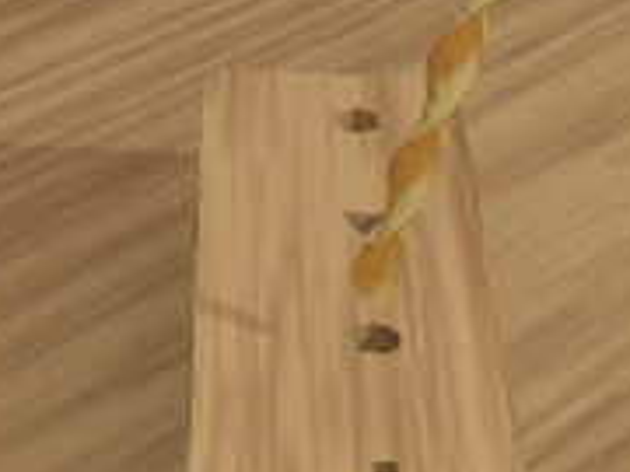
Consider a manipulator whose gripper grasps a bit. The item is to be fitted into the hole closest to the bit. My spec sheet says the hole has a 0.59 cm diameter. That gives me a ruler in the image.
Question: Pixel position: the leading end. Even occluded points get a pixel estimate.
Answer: x=368, y=290

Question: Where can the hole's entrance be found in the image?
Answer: x=374, y=338

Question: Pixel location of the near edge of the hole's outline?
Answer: x=372, y=354

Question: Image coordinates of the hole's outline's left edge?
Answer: x=347, y=335

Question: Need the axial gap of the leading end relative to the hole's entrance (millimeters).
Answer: 8.3 mm

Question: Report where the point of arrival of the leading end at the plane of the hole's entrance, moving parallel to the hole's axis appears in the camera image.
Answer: x=362, y=352

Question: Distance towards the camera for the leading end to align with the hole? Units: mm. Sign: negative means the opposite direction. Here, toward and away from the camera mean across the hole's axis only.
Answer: -2.8

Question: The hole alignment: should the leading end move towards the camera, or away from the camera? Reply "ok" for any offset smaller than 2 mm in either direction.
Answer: away

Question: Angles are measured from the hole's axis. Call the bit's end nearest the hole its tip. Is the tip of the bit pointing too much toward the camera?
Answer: Yes

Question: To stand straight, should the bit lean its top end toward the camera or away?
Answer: toward
